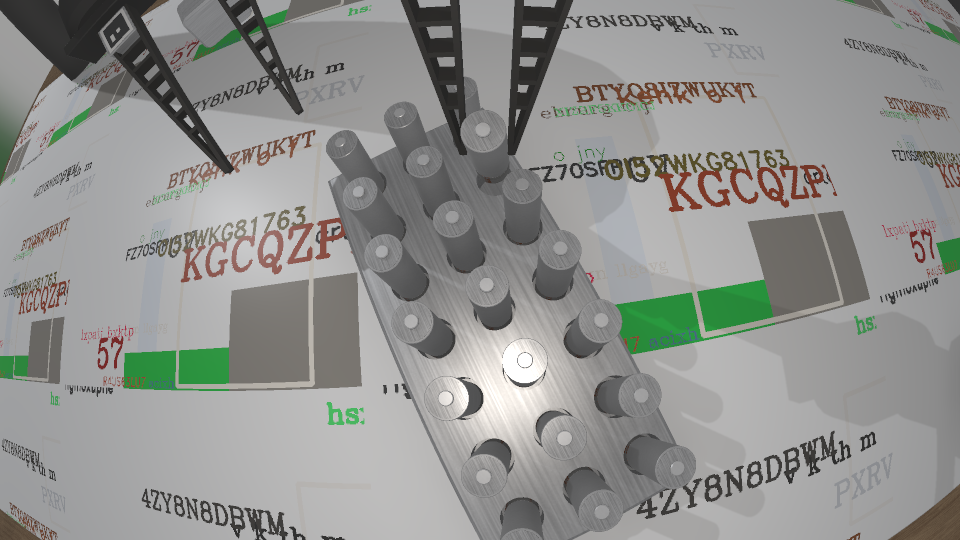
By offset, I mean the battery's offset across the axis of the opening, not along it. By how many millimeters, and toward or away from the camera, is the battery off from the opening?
3 mm toward the camera.

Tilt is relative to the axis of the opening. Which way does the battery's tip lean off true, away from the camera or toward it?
Away

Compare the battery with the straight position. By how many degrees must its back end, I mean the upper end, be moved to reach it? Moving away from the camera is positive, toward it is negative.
+18°

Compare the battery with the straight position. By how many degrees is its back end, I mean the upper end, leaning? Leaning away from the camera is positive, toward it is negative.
-18°
